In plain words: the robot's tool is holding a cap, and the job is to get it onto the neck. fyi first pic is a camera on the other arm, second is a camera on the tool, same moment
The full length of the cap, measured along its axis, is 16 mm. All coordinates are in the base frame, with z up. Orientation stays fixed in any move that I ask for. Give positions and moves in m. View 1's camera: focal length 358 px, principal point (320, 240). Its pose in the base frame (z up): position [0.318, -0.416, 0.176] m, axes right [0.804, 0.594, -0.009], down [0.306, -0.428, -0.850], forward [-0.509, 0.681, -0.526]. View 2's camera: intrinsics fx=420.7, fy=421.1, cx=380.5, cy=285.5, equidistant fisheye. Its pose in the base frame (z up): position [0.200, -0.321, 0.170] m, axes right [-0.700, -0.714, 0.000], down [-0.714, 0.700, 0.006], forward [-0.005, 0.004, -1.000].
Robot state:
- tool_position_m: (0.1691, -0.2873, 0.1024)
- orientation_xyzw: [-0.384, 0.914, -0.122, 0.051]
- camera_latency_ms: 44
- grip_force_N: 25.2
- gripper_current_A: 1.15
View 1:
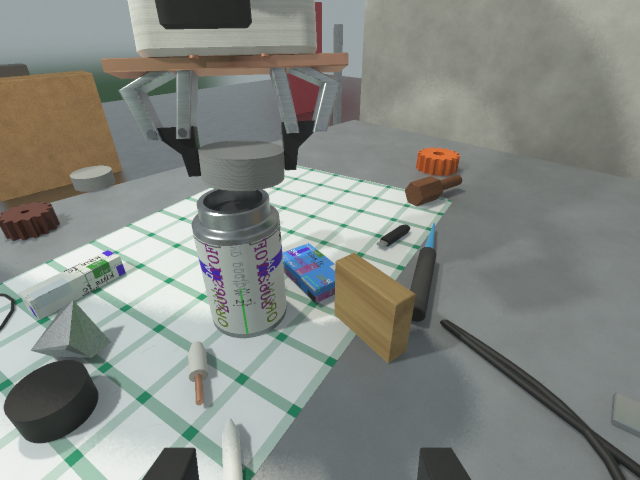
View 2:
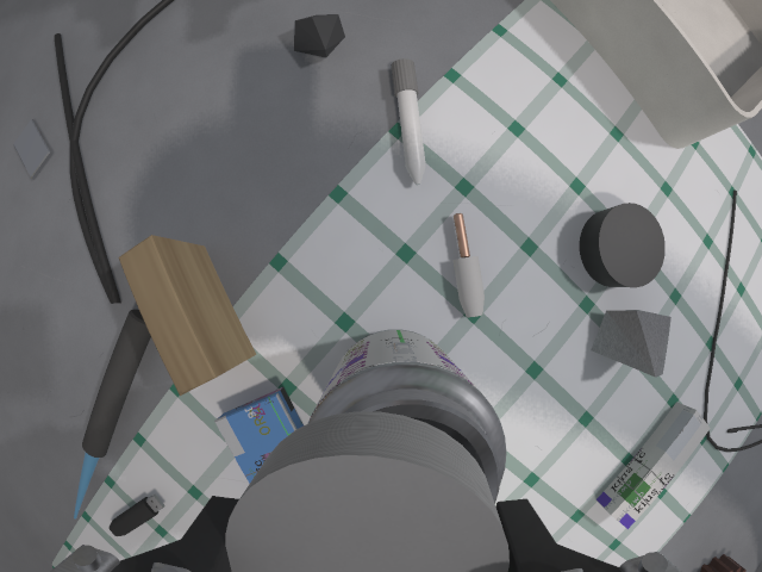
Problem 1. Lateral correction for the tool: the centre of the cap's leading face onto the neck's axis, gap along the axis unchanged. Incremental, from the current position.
(-0.0053, -0.0053, 0.0000)

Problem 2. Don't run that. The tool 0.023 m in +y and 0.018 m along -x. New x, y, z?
(0.1511, -0.2643, 0.1024)
